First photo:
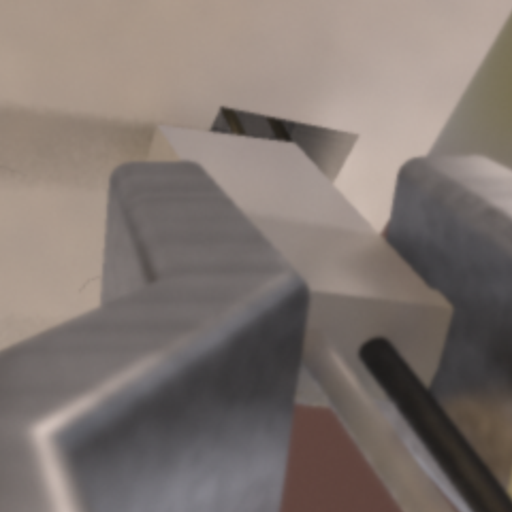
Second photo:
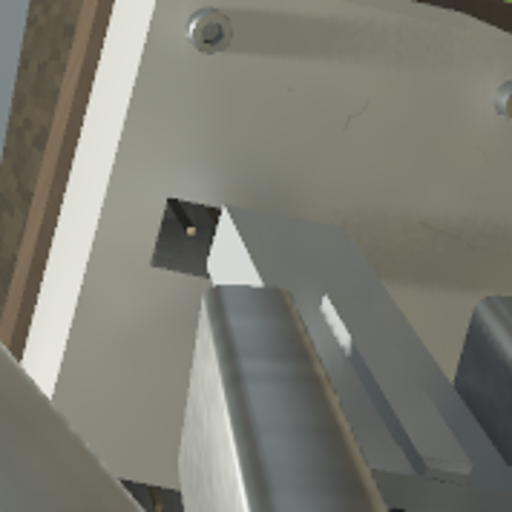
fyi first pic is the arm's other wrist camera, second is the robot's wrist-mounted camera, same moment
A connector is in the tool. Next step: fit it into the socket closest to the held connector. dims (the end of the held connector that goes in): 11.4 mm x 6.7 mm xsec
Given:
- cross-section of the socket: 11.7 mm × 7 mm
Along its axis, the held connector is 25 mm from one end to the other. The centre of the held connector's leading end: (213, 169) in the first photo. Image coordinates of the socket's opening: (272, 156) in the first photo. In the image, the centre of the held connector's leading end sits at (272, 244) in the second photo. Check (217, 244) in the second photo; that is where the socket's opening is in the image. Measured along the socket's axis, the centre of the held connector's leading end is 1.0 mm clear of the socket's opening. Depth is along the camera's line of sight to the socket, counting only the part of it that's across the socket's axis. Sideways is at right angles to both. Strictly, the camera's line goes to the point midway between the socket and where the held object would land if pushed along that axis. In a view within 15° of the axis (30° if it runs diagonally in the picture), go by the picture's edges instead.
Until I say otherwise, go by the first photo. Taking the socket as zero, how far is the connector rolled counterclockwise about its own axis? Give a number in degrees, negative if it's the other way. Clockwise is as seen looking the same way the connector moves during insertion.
3
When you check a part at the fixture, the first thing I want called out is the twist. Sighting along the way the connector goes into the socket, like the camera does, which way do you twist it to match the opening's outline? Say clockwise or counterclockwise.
clockwise
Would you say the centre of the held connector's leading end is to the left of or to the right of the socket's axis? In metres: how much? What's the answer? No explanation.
left, 0.005 m
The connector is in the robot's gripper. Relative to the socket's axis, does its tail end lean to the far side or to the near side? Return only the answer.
near side
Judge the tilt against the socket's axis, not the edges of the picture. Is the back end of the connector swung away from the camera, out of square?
No
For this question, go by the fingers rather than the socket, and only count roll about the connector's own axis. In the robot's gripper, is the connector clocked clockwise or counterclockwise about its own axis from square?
clockwise
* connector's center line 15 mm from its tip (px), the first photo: (281, 263)
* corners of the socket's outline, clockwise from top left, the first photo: (220, 106), (360, 134), (322, 204), (188, 177)
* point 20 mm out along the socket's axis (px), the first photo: (357, 317)
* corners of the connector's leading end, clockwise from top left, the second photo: (222, 202), (341, 224), (322, 284), (205, 263)
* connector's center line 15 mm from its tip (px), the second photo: (350, 386)
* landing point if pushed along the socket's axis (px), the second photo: (267, 237)
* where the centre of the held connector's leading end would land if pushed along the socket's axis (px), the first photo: (210, 162)
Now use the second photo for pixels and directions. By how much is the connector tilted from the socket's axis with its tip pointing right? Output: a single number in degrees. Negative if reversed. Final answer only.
7
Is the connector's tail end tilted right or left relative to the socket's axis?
left
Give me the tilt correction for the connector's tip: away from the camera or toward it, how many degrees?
Away from the camera, 4°
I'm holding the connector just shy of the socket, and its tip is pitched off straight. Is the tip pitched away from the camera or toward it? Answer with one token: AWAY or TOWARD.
TOWARD
